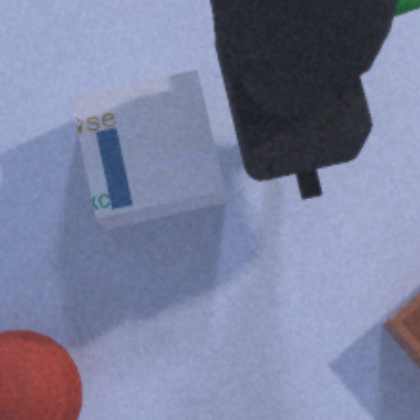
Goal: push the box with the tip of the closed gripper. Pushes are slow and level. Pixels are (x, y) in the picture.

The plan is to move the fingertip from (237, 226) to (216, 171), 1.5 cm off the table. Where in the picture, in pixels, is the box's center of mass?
(150, 151)

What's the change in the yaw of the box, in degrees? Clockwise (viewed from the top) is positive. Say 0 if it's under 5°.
-20
